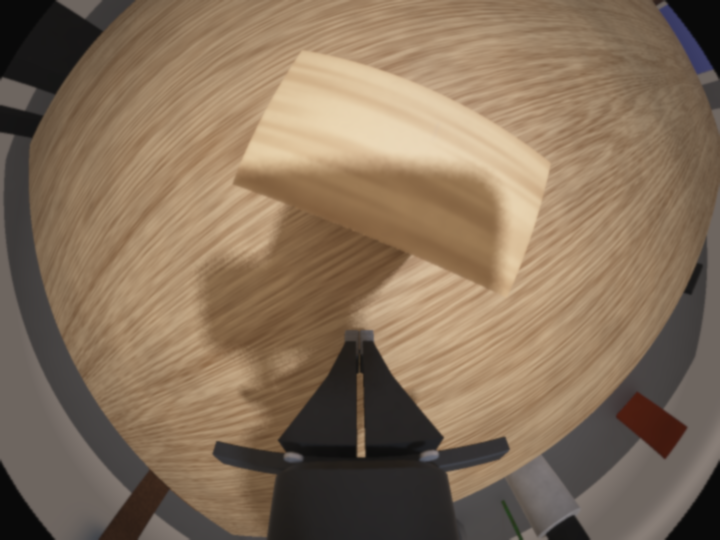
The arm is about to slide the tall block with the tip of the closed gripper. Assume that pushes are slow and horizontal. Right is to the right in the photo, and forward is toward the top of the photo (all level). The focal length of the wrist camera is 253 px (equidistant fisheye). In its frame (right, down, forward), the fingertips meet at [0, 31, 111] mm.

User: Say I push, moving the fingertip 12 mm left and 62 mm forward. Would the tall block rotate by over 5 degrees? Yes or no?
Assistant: Yes
